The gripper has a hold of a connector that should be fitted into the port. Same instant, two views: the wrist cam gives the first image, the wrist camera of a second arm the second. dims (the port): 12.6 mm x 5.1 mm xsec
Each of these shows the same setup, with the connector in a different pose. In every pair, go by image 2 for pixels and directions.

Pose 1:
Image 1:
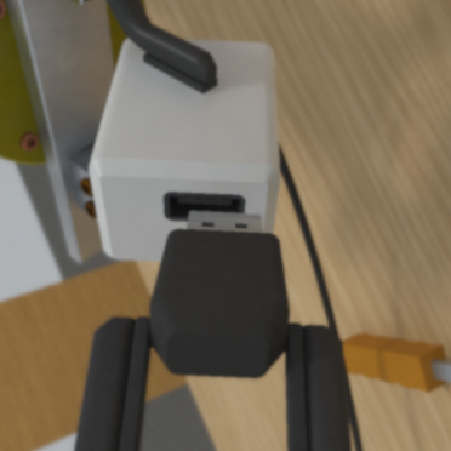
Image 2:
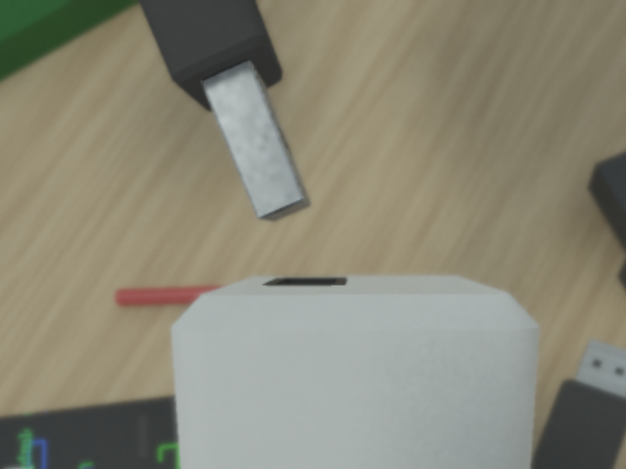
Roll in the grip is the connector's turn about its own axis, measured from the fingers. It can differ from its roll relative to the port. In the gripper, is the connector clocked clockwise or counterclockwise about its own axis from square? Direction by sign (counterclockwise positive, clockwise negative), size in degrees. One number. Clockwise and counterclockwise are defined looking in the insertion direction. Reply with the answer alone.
-0.1
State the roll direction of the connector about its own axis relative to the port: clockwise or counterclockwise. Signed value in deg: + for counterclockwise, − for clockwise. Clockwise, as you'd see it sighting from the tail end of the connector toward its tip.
0.0
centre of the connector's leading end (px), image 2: (287, 212)

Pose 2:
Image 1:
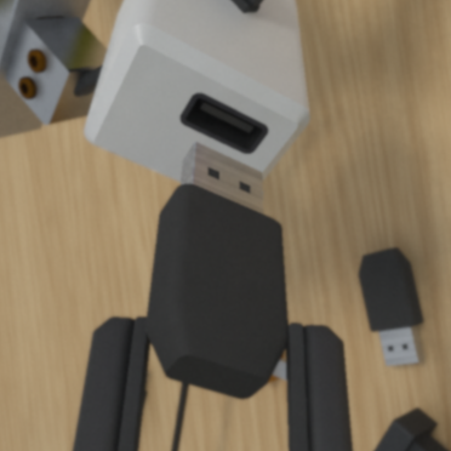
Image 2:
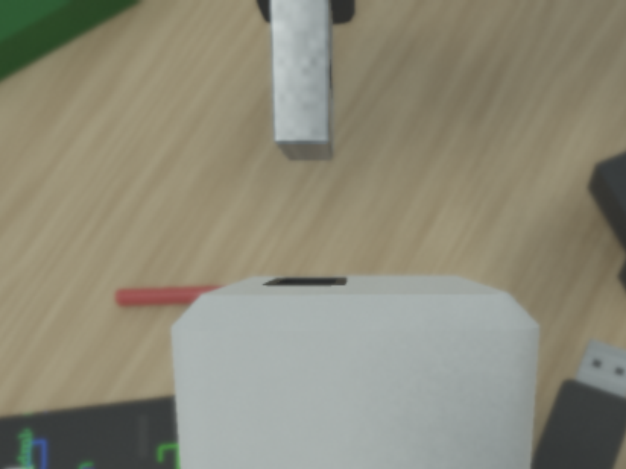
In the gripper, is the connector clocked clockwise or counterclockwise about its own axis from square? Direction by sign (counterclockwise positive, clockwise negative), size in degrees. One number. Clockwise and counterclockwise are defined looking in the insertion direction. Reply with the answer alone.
-27.5
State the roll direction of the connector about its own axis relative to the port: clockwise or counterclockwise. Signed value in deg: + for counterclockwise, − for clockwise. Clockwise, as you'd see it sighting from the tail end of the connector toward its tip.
0.0
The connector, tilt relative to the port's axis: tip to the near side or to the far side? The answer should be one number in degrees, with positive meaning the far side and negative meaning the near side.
-0.4
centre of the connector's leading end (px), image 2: (306, 153)

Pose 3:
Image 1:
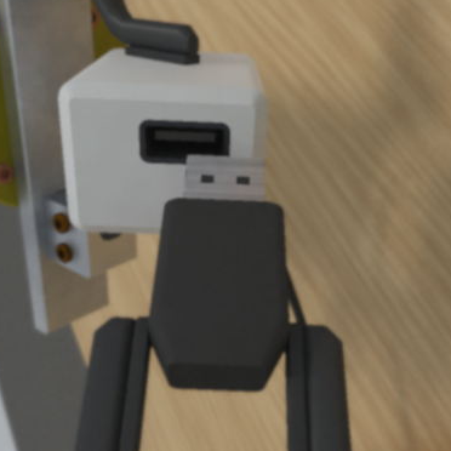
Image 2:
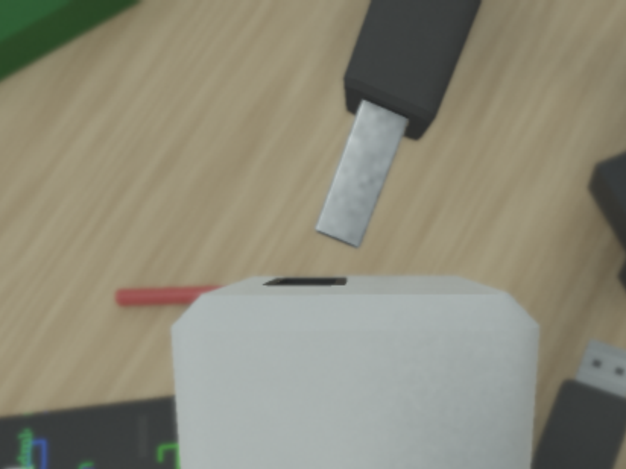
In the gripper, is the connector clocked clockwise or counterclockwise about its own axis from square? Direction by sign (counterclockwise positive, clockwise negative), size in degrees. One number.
0.0
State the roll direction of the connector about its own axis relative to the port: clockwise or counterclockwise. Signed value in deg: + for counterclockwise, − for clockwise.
0.0
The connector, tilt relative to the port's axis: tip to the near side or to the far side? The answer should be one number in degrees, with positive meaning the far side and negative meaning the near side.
1.7
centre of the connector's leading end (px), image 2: (337, 239)

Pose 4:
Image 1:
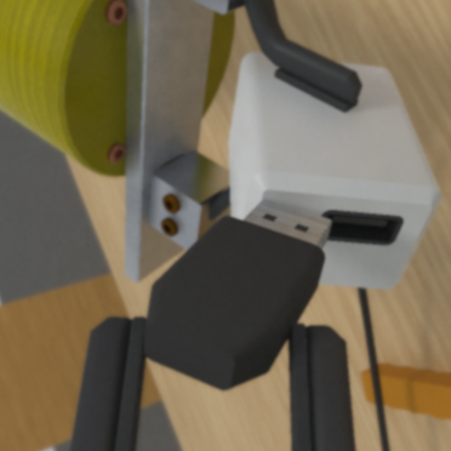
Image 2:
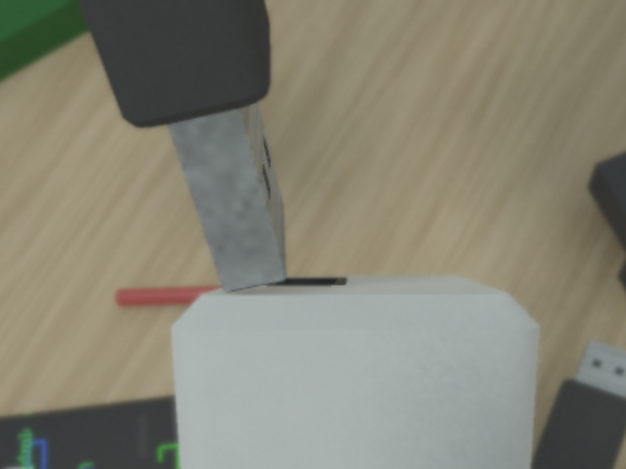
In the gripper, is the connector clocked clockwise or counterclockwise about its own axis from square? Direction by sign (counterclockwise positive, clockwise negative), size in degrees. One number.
-5.5
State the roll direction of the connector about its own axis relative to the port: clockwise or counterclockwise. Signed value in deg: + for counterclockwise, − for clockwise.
2.6
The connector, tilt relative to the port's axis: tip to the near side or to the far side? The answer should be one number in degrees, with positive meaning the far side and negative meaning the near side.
26.4
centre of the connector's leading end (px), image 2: (256, 247)

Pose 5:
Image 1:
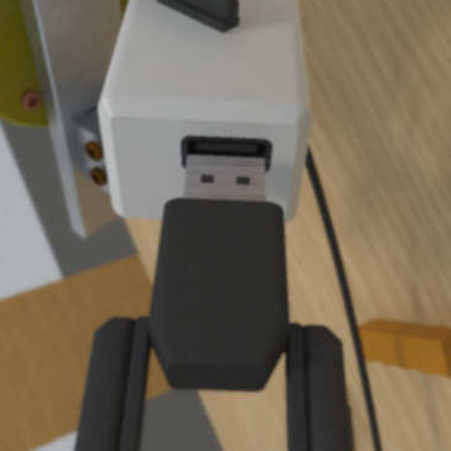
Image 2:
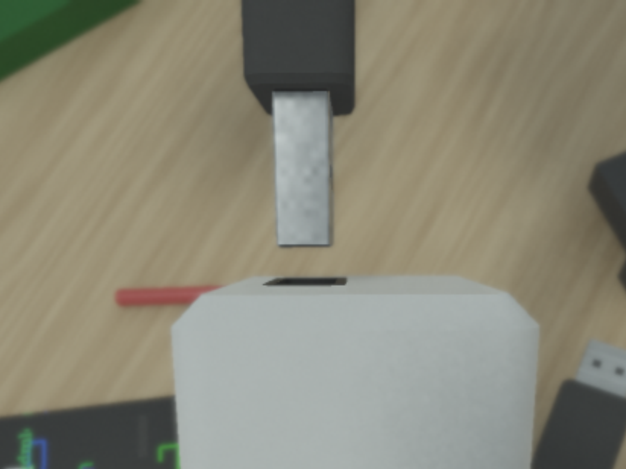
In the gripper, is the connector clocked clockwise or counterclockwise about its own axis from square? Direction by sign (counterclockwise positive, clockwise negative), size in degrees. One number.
0.0
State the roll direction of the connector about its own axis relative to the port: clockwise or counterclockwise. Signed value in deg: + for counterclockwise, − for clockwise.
0.0
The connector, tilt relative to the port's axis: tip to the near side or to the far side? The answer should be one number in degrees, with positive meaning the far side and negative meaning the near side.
0.0
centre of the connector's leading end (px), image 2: (307, 247)

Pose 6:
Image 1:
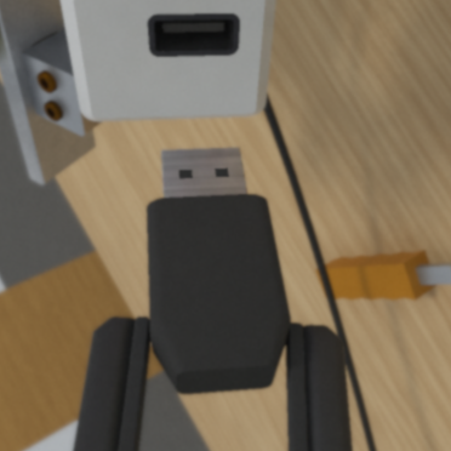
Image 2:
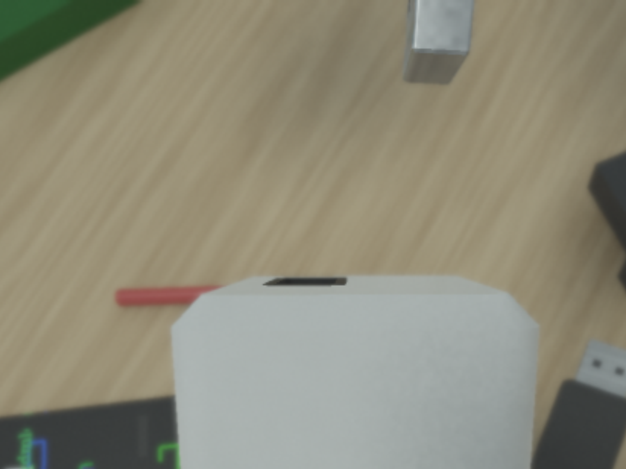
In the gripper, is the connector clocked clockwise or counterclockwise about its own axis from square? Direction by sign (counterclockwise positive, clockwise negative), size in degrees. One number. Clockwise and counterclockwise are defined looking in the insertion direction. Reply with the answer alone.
-0.4
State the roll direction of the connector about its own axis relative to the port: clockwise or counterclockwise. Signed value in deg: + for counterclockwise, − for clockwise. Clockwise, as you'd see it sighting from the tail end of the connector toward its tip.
0.0
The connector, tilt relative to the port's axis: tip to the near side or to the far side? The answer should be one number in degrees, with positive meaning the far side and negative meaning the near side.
0.2
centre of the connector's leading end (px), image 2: (433, 70)
